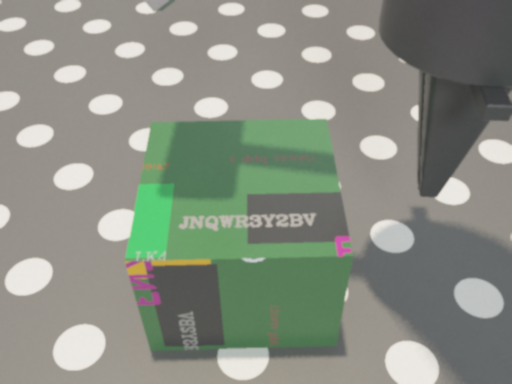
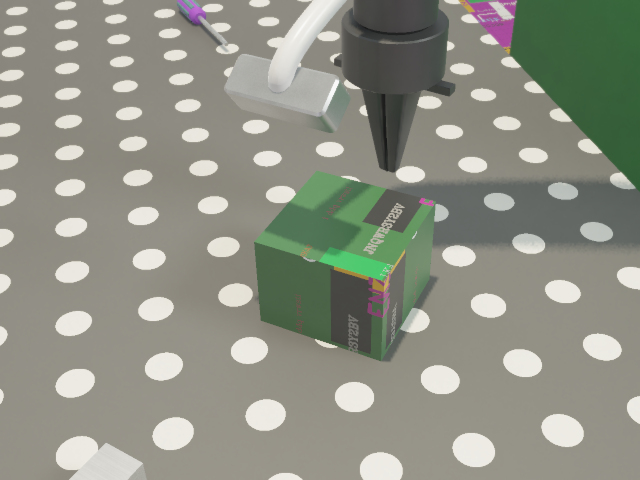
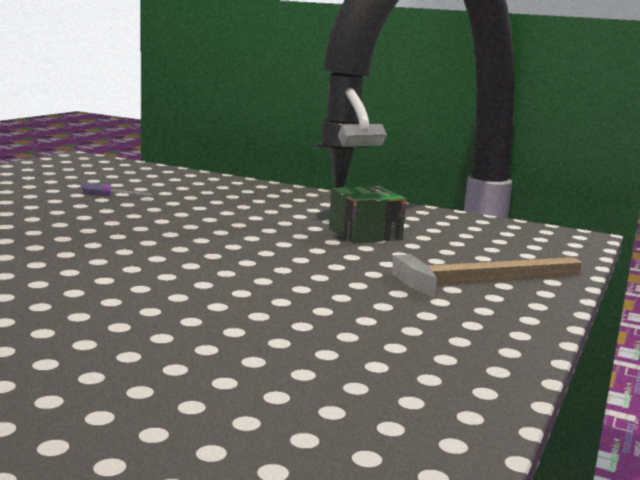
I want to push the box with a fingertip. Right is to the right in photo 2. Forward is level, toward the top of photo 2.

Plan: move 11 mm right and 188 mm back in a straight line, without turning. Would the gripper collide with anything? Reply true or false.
true
